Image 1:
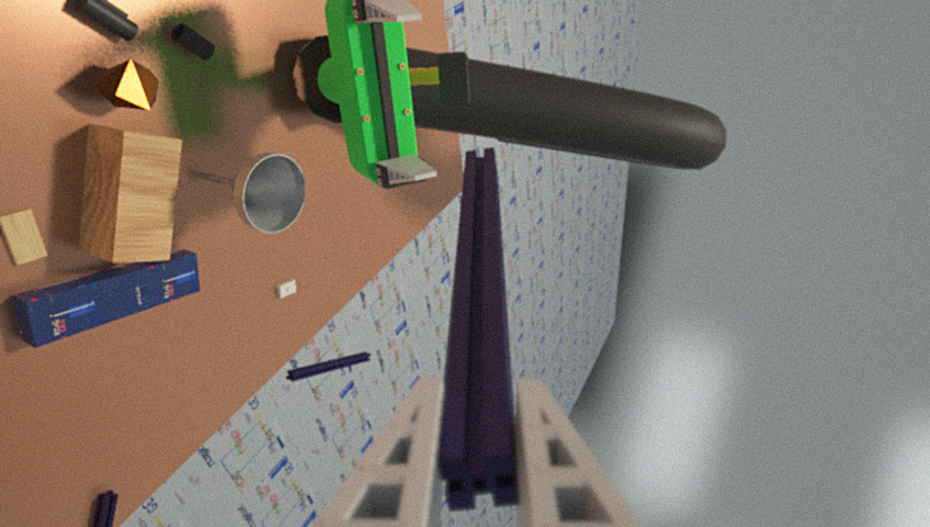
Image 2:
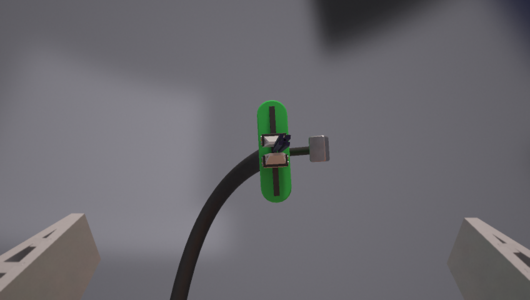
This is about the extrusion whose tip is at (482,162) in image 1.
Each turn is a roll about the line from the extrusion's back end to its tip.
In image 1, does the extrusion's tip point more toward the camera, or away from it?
away
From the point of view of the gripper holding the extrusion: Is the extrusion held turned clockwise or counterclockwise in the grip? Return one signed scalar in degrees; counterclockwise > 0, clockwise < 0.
+9
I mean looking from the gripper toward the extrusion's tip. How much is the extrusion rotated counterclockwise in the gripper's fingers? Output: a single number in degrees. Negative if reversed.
+9
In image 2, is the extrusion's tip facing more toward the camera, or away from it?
toward
